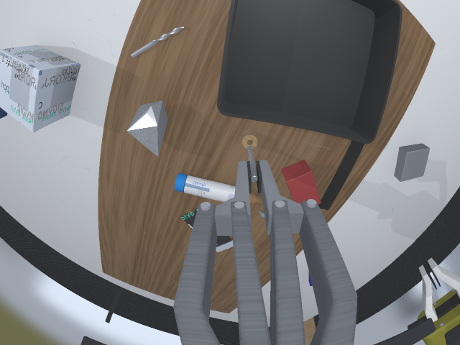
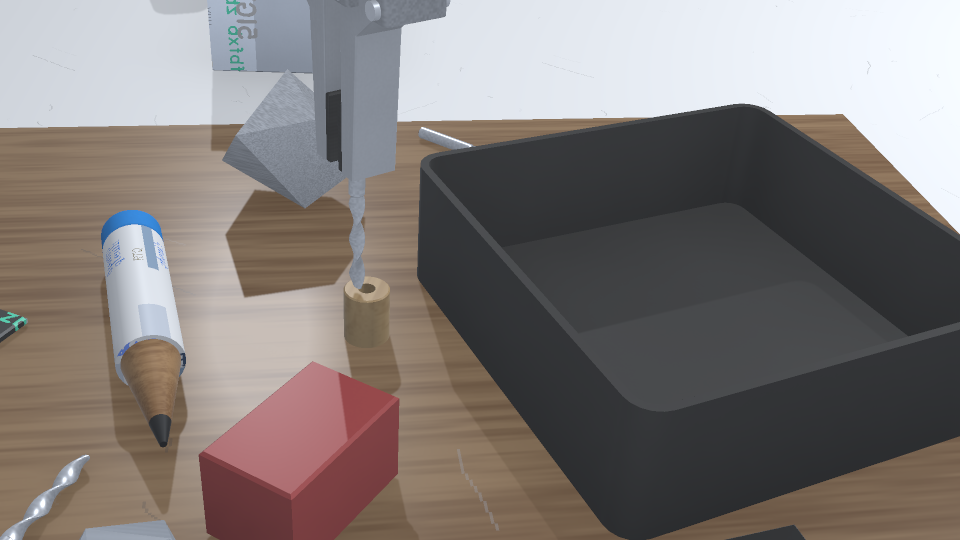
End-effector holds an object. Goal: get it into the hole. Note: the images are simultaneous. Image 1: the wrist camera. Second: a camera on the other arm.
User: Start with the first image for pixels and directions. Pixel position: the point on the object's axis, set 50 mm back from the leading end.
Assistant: (253, 176)
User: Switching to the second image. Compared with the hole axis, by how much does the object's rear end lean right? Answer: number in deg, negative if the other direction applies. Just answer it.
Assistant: 0.1
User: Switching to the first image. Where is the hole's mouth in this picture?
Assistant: (249, 142)
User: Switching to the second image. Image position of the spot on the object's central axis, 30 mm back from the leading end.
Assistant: (356, 192)
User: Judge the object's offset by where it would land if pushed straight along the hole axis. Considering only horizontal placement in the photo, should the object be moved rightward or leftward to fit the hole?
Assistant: It should be moved rightward.
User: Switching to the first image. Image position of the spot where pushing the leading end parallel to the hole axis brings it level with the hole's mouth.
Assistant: (249, 145)
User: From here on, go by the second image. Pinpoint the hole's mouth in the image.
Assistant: (366, 288)
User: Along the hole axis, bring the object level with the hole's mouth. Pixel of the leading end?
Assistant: (357, 291)
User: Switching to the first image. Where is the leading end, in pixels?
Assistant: (249, 146)
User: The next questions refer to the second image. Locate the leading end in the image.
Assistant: (357, 285)
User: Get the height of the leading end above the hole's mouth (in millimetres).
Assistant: 2.1 mm
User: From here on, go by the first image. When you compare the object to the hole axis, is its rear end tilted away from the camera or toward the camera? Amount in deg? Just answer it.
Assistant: 0.0°
